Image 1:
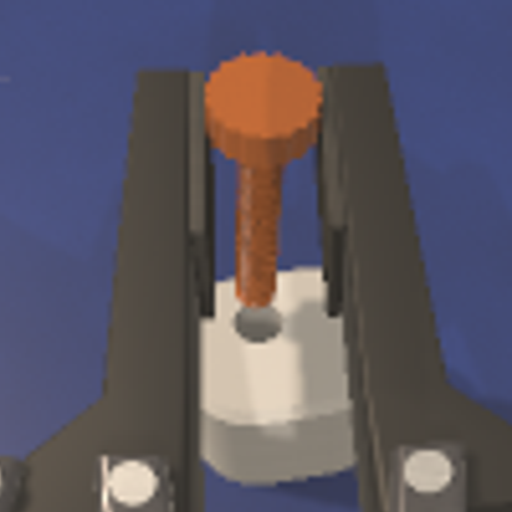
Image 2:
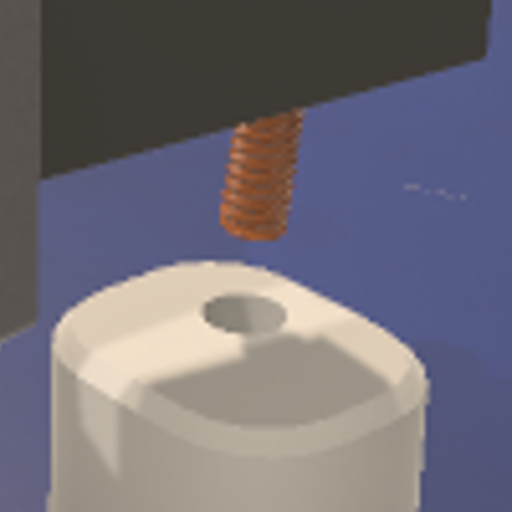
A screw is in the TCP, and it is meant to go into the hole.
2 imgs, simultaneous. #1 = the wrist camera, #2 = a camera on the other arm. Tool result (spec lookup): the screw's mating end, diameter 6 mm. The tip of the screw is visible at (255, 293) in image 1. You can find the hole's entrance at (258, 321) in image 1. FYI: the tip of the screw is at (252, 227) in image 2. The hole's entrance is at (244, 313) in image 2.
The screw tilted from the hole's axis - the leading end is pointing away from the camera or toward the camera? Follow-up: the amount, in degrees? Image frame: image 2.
0 degrees
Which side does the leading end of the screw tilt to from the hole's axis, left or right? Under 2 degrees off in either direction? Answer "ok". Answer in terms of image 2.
left
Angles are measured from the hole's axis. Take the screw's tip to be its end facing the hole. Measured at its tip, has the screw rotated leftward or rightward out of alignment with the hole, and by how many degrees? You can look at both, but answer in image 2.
Leftward, 5°
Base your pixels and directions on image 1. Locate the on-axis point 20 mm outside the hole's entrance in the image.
(253, 255)
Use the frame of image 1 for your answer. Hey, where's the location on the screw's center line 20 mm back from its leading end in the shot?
(258, 212)
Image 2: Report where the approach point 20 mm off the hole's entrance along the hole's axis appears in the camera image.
(254, 101)
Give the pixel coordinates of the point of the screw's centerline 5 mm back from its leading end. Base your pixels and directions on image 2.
(260, 174)
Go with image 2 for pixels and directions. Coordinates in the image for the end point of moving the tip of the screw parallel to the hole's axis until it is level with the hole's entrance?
(248, 311)
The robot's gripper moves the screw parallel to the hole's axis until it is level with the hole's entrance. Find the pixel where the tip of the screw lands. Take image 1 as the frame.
(257, 318)
